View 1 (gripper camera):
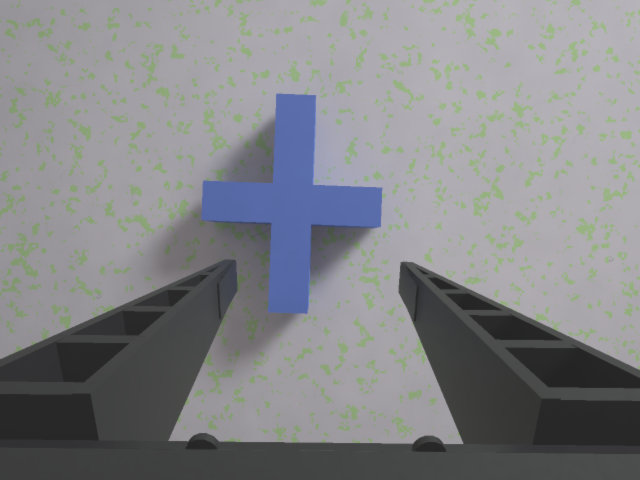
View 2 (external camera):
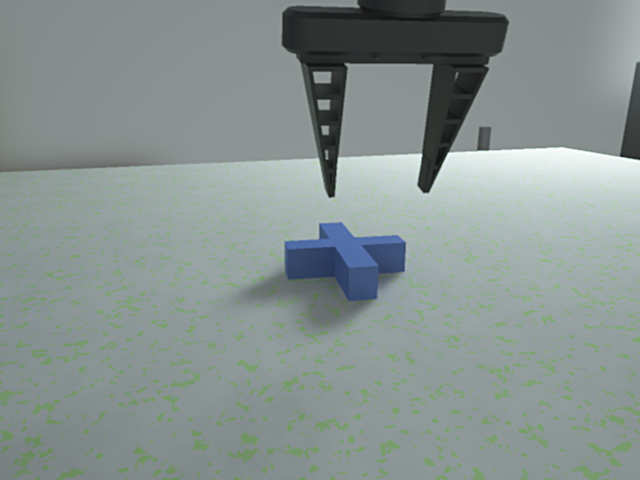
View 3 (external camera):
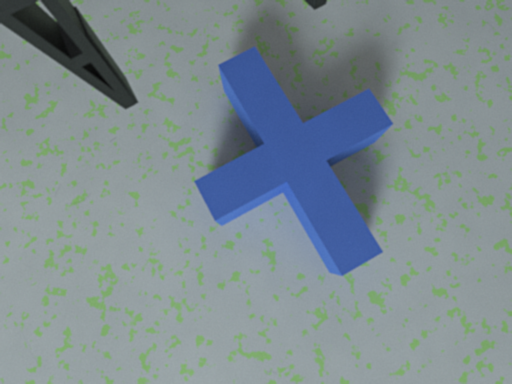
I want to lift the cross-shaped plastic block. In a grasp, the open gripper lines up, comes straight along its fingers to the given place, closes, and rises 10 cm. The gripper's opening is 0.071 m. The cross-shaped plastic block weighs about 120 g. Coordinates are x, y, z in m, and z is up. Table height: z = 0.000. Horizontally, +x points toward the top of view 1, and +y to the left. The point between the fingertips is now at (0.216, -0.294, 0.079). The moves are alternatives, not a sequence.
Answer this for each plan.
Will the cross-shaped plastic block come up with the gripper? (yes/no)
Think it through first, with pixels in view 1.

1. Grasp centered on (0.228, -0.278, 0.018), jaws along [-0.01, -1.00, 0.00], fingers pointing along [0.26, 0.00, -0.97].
Open fingertips: (233, 245) and (350, 246)
Their height above the table: 0.018 m
Way in: clear.
The fingers overlap it by 0.012 m from their tips.
Width at the pads: 0.023 m
Once gripped, the pads press on it head-on.
Weight: about 120 g
Center of mass: (293, 205)
The pads can hold that.
Answer: yes

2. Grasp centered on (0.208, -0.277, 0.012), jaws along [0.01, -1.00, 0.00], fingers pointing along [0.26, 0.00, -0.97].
Open fingertips: (233, 277) and (347, 276)
Their height above the table: 0.012 m
Way in: clear.
The fingers overlap it by 0.018 m from their tips.
Width at the pads: 0.023 m
Once gripped, the pads press on it head-on.
Weight: about 120 g
Center of mass: (293, 205)
The pads can hold that.
Answer: yes

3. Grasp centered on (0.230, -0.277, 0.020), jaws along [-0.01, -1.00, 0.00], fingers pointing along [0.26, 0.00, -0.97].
Open fingertips: (231, 241) and (349, 243)
Their height above the table: 0.020 m
Way in: clear.
The fingers overlap it by 0.010 m from their tips.
Width at the pads: 0.022 m
Once gripped, the pads press on it head-on.
Weight: about 120 g
Center of mass: (293, 205)
The pads can hold that.
Answer: yes

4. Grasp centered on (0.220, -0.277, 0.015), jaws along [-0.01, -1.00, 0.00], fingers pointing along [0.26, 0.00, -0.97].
Open fingertips: (233, 257) and (348, 258)
Their height above the table: 0.015 m
Way in: clear.
The fingers overlap it by 0.015 m from their tips.
Width at the pads: 0.023 m
Once gripped, the pads press on it head-on.
Weight: about 120 g
Center of mass: (293, 205)
The pads can hold that.
Answer: yes

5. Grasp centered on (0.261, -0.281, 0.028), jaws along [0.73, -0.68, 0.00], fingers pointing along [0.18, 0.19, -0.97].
Open fingertips: (254, 234) and (337, 144)
Their height above the table: 0.028 m
Way in: clear.
The fingers overlap it by 0.001 m from their tips.
They meet a corner or a slope.
That's too steep for friction to hold.
Answer: no

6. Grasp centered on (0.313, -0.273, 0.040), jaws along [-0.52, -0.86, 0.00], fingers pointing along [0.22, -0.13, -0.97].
Open fingertips: (224, 57) and (336, 124)
Their height above the table: 0.040 m
Way in: clear.
Between the pads: nothing. They close 0.011 m short of it.
Answer: no
